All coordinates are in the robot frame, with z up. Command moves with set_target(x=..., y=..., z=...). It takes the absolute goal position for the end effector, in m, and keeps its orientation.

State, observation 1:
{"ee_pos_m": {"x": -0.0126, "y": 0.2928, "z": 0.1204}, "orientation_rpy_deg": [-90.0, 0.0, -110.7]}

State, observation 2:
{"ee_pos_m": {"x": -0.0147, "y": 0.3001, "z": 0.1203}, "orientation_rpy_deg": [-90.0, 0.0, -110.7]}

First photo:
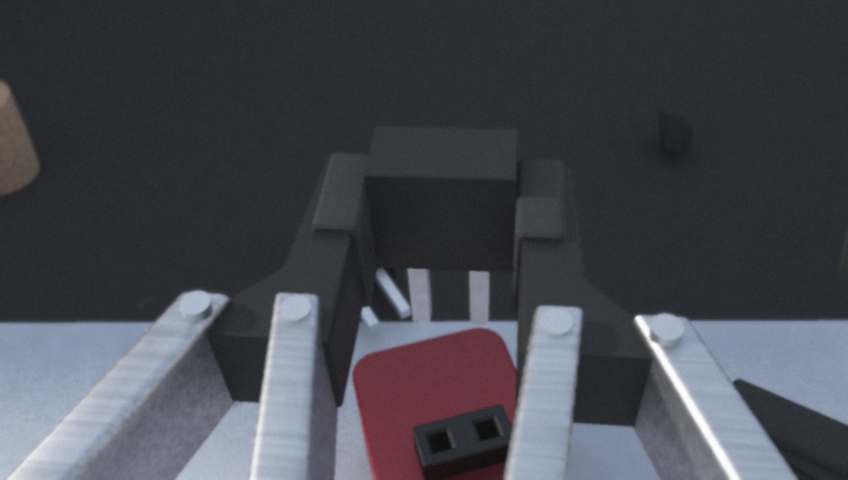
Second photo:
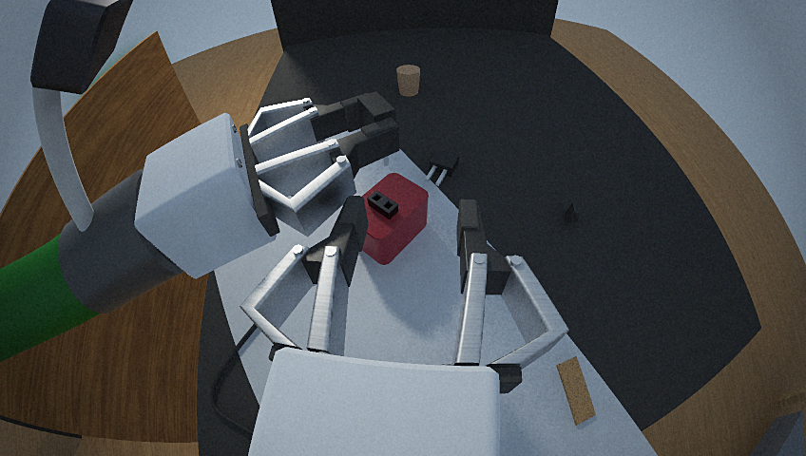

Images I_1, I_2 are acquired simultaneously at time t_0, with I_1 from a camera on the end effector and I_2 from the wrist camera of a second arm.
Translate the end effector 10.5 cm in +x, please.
set_target(x=0.0903, y=0.3001, z=0.1203)

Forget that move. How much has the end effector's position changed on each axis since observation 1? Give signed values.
{"x": -0.0021, "y": 0.0073, "z": -0.0001}

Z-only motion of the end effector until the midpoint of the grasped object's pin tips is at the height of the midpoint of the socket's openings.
set_target(x=-0.0147, y=0.3001, z=0.0802)
